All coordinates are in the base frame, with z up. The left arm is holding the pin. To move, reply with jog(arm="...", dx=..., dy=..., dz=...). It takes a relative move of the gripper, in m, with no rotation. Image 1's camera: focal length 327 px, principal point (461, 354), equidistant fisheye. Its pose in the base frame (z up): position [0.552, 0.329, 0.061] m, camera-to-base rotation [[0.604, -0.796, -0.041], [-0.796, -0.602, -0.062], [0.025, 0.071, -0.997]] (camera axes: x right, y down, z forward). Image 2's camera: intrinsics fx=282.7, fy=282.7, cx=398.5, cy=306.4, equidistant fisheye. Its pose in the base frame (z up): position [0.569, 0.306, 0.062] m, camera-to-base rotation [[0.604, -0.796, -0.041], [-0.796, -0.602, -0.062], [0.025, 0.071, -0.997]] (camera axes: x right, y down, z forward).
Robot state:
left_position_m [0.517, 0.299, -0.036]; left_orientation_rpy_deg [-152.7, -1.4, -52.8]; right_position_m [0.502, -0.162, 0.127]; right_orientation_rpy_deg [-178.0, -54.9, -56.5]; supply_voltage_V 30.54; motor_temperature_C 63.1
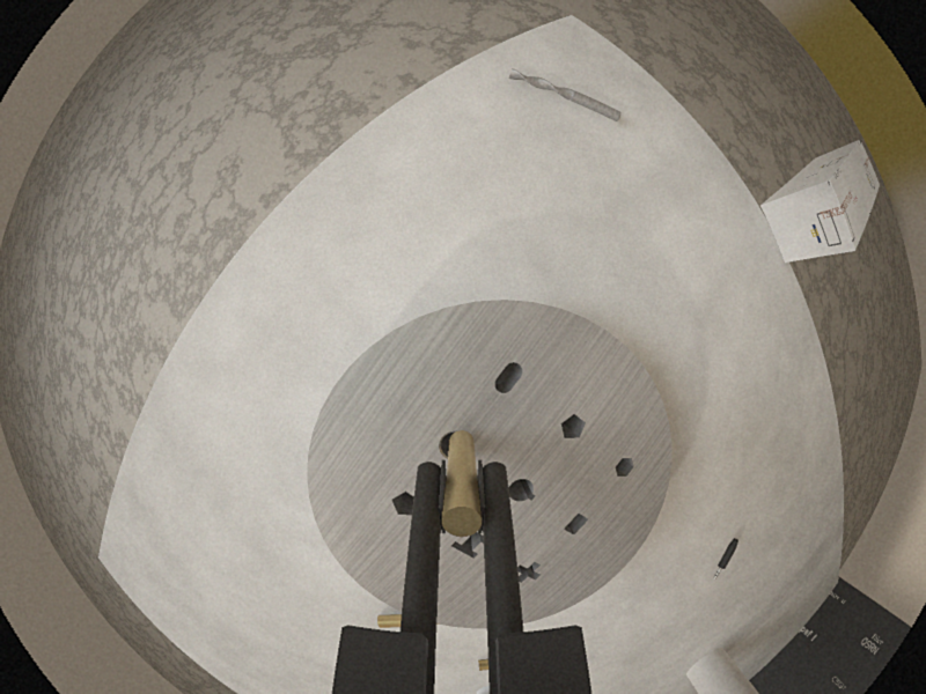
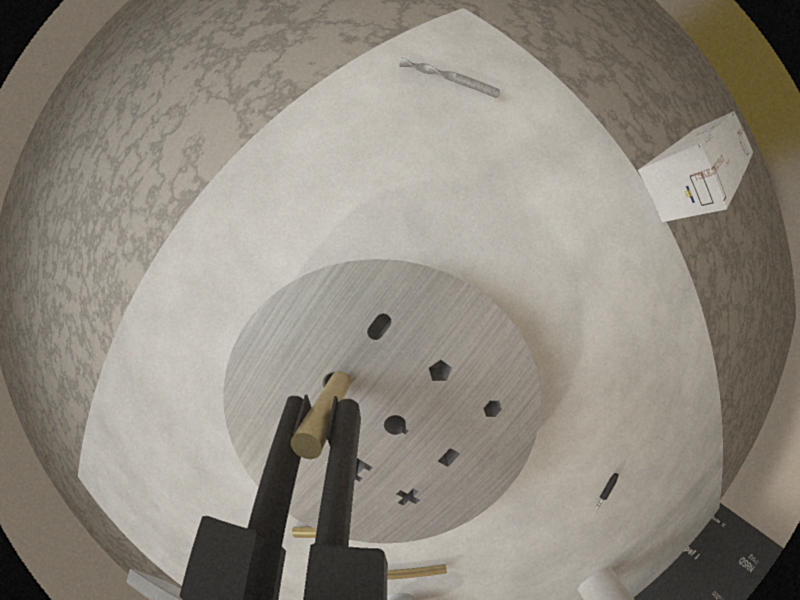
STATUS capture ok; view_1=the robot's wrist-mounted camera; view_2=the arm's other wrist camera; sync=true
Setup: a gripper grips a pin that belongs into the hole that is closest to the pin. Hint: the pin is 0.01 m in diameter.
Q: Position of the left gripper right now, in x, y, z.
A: [0.517, 0.299, -0.036]
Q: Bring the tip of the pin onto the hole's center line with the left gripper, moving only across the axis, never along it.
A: jog(arm="left", dx=-0.003, dy=0.001, dz=0.000)
